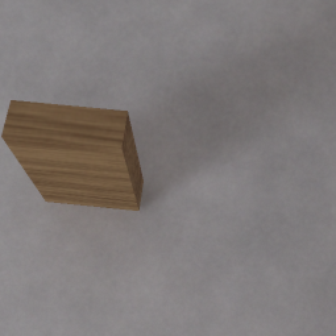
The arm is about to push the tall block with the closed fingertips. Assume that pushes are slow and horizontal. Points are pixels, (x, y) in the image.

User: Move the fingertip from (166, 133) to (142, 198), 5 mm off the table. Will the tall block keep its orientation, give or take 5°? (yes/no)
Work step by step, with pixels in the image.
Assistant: In the image, it goes mostly down.
The center of mass is at (82, 161). Projected to the push's height, it's at (94, 189).
The push's line passes right of the center of mass.
Pushing down, right of the center of mass, turns it clockwise.
Answer: no
